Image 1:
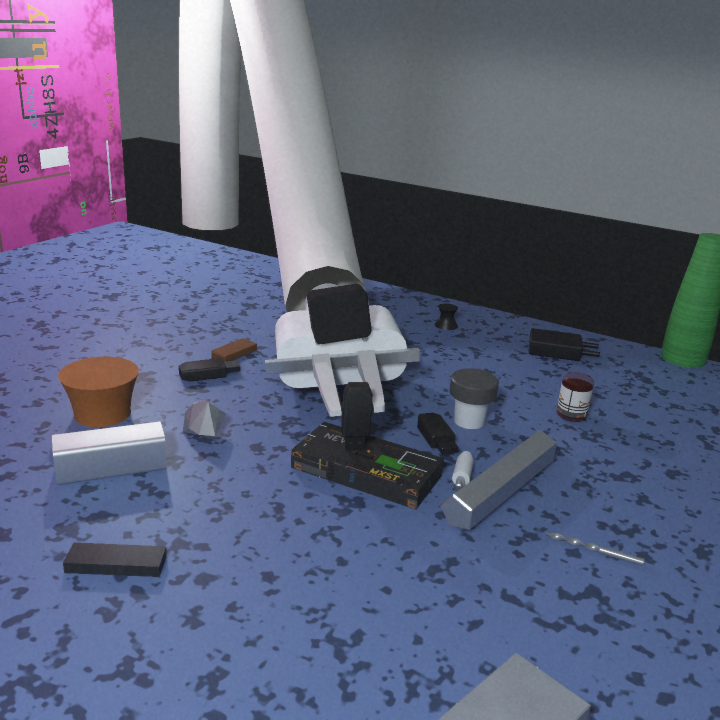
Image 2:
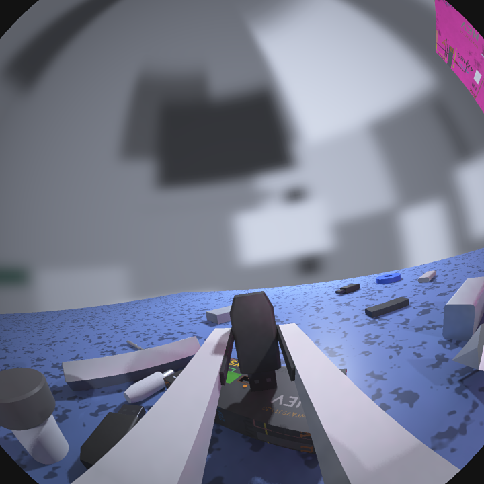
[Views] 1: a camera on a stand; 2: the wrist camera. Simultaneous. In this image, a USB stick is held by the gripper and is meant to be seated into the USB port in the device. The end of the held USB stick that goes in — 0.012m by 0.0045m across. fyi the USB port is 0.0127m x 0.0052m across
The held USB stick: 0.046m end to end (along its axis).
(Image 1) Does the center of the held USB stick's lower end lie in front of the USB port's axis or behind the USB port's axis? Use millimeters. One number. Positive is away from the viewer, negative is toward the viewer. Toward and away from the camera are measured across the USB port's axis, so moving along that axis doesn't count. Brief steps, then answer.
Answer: Image 1: lower end at [354, 448], USB port at [364, 455]
Image 2: lower end at [264, 387], USB port at [251, 380]
Let g be the gap along the axis, d the offset away from image 1's camera, and s the offset to the right in image 1
s ≈ -7.0 mm
In image 1 it looks 3.8 mm out along the axis: 0.85 g + 0.53 d = 3.8
In image 2 it looks -4.5 mm out along the axis: 0.84 g - 0.53 d + 0.14 s = -4.5
Solving: g = 0.2 mm, d = 6.9 mm
Final answer: 6.9
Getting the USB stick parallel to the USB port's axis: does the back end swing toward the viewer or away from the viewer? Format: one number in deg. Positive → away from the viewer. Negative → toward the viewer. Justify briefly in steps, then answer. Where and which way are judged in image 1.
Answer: Lower end at [354, 448]
30 mm back along its center line: [357, 407]
If it were straight, that would be at [357, 407]
The difference has a component of 0.0 px toward the viewer
At about 0.76 px/mm, that's 0.0 / 0.76 = 0.0 mm
Its back end leans asin(0.0 / 30) = 0° that way
Final answer: 0
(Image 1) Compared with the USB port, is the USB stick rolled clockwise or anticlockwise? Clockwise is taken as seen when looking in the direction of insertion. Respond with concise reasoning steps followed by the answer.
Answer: Across its lower end, its midline runs from [345, 448] to [363, 448]
Matched to the USB port, that would run from [346, 446] to [362, 451]
So it's rolled about 34° anticlockwise
Final answer: anticlockwise
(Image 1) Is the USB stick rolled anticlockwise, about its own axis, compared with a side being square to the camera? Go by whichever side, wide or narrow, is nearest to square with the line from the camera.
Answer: yes
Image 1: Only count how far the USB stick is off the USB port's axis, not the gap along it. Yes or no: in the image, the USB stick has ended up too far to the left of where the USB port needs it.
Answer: Yes
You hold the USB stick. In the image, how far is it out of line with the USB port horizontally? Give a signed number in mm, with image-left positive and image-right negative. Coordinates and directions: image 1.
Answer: +7.0 mm
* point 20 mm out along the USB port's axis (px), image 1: [366, 428]
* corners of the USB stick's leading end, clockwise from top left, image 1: [344, 447], [363, 446], [364, 450], [345, 450]
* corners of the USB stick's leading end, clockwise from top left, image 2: [251, 386], [276, 383], [277, 388], [250, 392]
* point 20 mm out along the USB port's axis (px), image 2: [245, 347]
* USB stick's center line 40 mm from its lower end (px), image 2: [251, 308]
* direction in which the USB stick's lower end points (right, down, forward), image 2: [0.15, 0.98, -0.13]
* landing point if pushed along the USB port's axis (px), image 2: [264, 388]
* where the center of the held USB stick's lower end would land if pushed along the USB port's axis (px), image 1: [354, 448]
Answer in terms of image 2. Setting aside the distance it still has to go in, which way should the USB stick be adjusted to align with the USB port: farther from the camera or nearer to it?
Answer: Farther
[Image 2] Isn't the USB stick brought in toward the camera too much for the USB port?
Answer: Yes
